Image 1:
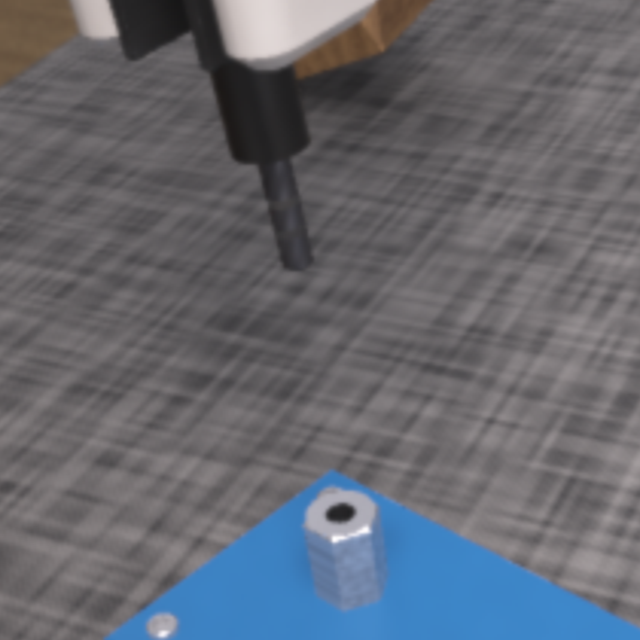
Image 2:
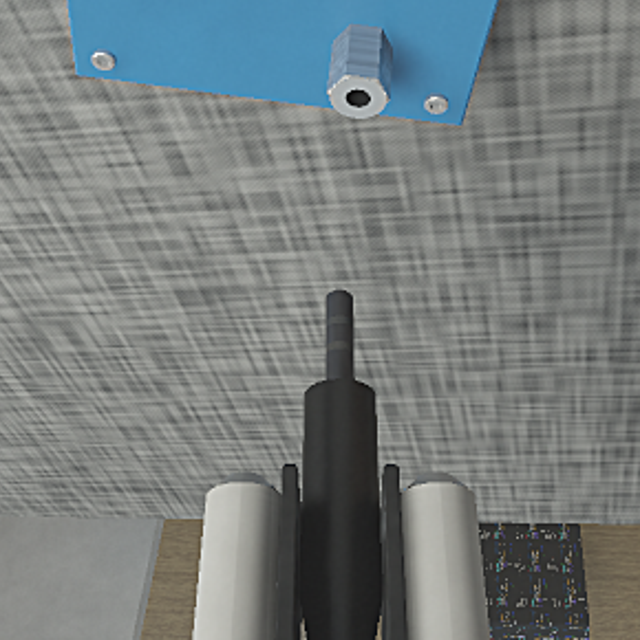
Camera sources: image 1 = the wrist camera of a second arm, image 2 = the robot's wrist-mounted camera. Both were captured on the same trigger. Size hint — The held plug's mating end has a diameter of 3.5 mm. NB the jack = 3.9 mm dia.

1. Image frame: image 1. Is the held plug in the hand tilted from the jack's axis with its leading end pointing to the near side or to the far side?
near side
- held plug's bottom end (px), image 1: [299, 266]
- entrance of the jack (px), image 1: [340, 513]
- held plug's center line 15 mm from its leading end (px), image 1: [268, 137]
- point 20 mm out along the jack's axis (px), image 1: [318, 383]
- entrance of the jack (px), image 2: [358, 98]
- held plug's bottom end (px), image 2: [339, 294]
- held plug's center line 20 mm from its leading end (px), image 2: [340, 446]
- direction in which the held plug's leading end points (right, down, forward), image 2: [0.01, -0.71, 0.70]
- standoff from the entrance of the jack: 36 mm
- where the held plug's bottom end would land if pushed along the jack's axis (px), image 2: [357, 97]
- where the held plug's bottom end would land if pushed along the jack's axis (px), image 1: [340, 514]
